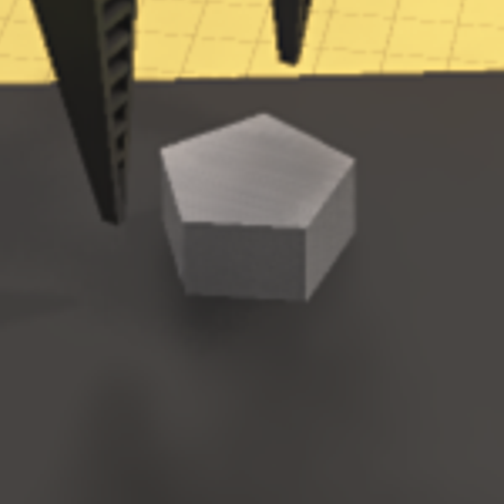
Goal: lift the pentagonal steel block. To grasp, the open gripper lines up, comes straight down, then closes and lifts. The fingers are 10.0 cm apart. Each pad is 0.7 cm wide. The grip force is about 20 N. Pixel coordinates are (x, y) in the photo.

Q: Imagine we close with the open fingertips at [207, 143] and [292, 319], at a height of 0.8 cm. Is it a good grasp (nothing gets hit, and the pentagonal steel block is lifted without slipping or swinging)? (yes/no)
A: yes
